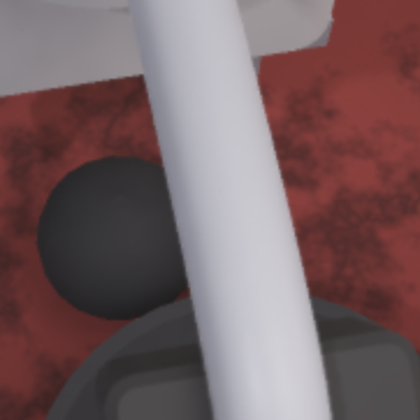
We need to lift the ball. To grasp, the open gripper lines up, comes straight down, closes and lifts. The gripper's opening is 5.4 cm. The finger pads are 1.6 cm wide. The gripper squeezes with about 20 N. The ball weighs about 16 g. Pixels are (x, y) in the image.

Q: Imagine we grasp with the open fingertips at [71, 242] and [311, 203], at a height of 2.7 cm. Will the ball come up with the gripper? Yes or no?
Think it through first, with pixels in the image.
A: Way in: a finger hits the ball at [62, 218].
Answer: No
